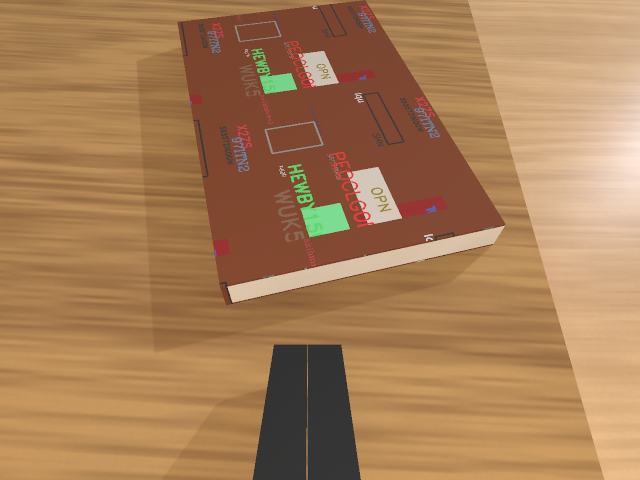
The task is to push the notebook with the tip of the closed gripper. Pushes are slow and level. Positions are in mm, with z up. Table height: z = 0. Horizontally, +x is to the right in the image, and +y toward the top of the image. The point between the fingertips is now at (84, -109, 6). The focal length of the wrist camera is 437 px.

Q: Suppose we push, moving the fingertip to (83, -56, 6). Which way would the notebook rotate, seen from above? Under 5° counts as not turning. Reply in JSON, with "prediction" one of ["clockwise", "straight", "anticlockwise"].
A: {"prediction": "straight"}

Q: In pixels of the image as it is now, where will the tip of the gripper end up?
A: (307, 212)

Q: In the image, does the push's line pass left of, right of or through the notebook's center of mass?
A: Through it

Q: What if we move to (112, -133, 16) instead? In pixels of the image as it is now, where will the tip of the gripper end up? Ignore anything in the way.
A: (424, 449)

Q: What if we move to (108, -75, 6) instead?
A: (383, 261)

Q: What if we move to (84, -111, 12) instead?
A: (307, 363)

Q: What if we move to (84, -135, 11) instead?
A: (305, 461)
